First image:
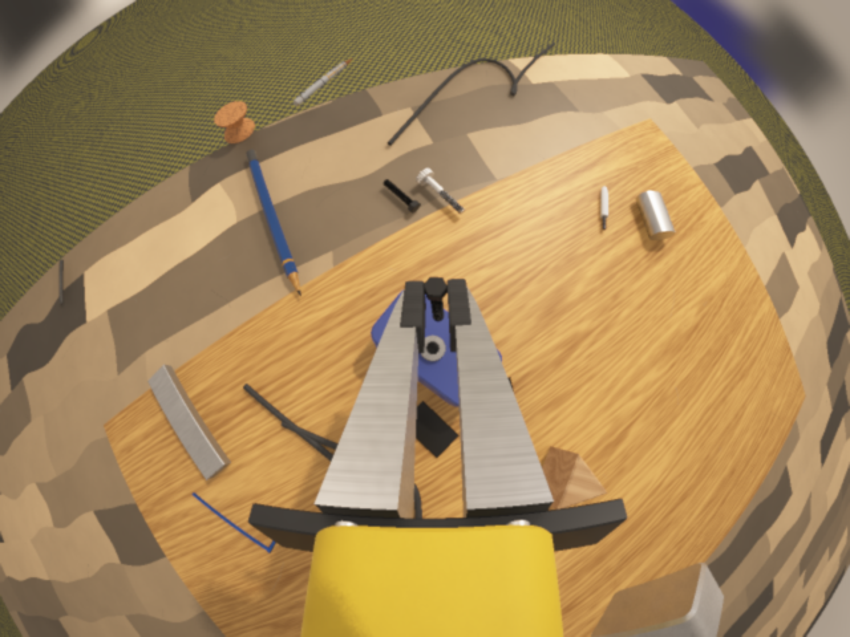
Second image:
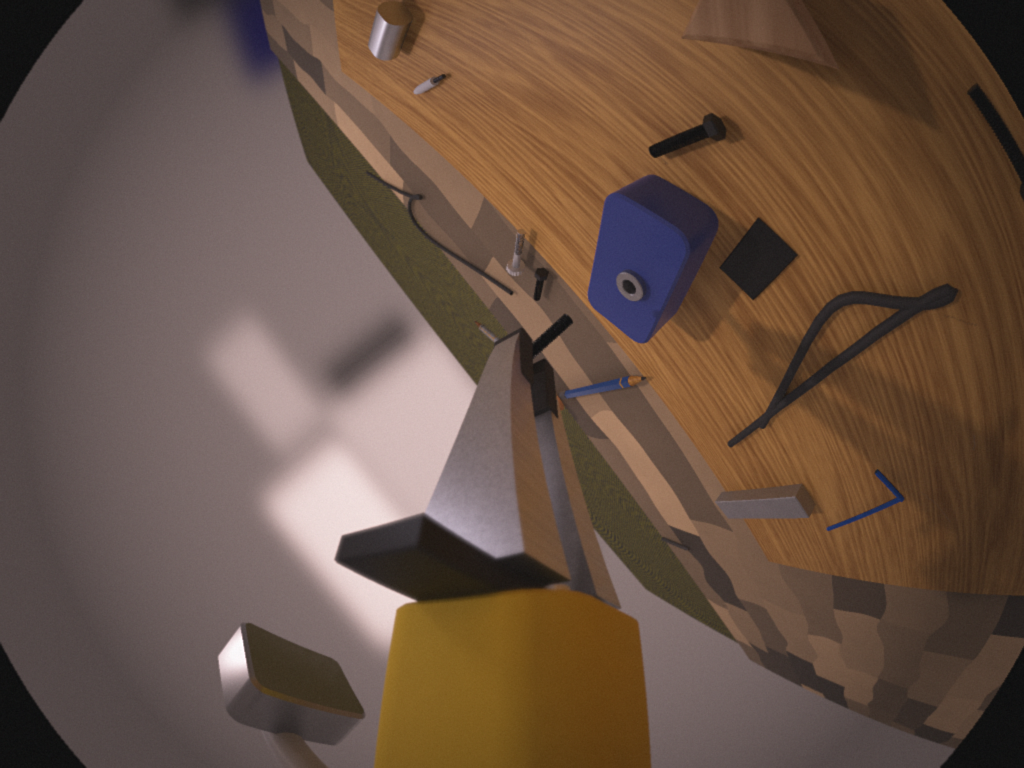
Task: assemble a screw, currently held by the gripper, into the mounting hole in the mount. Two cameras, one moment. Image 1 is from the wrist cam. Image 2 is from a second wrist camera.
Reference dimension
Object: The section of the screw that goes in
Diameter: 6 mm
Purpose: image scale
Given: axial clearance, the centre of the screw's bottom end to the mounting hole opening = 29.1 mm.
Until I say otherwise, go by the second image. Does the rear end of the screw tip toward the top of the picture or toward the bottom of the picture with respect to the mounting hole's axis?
down
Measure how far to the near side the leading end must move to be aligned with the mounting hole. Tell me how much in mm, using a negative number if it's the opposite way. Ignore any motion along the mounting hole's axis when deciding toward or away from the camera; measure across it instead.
+10.3
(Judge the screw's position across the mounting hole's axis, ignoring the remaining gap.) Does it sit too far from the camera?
Yes.
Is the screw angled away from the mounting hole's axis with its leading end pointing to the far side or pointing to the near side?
near side
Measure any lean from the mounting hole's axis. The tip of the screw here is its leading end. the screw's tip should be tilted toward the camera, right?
no
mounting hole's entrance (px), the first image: (432, 348)
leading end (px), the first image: (438, 316)
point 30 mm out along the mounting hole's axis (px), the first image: (438, 339)
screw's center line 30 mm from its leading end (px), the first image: (435, 290)
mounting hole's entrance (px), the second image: (628, 287)
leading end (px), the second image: (568, 318)
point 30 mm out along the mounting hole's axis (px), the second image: (585, 322)
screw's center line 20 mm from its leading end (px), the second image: (535, 348)
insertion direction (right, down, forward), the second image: [0.74, -0.61, 0.27]
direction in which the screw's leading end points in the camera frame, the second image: [0.74, -0.67, 0.08]
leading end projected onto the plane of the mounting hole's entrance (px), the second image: (609, 285)
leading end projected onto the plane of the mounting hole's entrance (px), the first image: (432, 327)
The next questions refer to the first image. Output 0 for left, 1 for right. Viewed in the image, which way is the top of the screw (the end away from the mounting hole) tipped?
0
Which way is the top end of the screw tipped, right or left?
It's tipped left.
